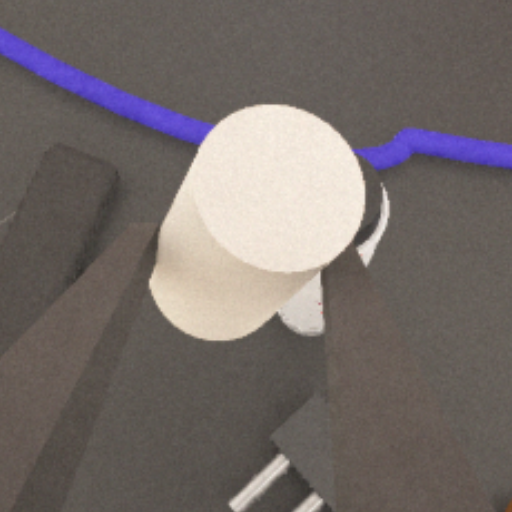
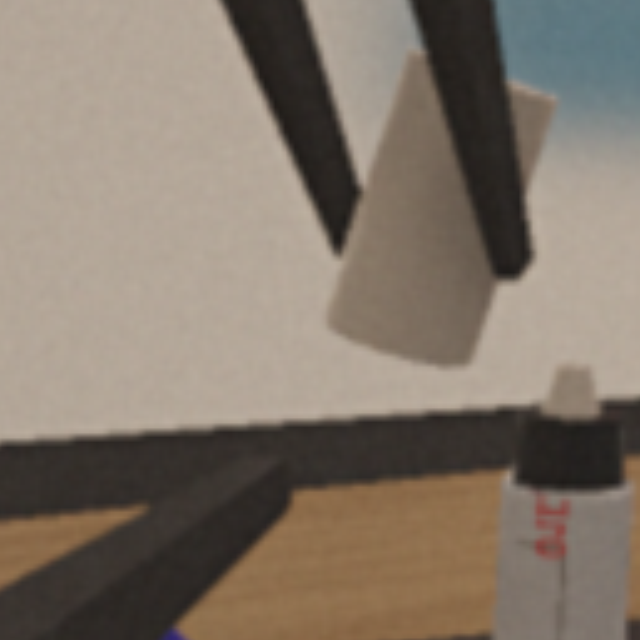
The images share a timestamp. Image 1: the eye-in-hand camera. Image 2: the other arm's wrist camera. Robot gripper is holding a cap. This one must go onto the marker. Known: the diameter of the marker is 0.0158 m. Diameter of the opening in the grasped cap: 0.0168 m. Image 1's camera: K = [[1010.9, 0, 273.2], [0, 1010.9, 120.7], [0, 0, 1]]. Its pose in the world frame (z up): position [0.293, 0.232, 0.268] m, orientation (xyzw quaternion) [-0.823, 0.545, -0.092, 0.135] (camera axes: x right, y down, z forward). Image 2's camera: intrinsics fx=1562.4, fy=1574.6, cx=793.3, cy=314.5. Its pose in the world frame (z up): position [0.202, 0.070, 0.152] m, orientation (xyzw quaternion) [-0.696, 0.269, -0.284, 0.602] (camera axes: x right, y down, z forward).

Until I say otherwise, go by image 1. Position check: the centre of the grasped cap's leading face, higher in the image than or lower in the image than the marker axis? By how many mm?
lower, 14.5 mm

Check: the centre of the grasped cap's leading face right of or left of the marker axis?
left

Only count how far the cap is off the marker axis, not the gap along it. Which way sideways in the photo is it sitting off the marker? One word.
left

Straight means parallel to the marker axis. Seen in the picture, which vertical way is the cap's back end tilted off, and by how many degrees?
Up, 5°

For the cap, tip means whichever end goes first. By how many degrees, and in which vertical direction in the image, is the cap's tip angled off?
5° down
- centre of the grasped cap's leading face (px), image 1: (216, 271)
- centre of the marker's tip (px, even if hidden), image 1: (341, 181)
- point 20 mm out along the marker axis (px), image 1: (350, 141)
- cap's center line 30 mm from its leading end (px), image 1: (266, 205)
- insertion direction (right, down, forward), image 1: [0.00, 0.32, 0.95]
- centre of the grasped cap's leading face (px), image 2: (398, 341)
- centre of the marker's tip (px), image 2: (574, 365)
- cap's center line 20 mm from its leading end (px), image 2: (444, 197)
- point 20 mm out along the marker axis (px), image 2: (582, 219)
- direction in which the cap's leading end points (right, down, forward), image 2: [-0.33, 0.94, 0.11]
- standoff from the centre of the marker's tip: 2.7 mm
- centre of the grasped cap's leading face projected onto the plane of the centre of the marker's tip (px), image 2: (397, 361)
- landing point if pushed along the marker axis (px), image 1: (217, 275)
